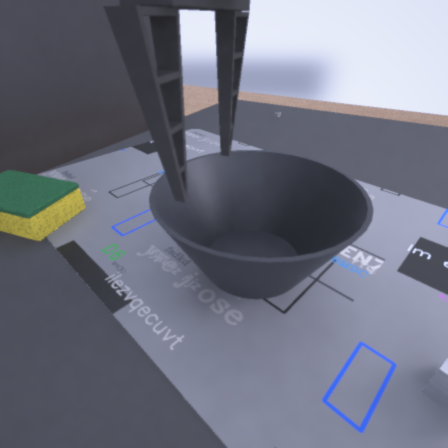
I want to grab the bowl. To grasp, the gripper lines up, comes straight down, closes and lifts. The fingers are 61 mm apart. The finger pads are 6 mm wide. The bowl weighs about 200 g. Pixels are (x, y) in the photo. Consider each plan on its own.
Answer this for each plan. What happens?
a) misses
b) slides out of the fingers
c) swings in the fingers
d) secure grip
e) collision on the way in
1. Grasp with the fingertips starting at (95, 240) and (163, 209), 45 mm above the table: e
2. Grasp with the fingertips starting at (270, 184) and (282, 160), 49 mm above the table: c
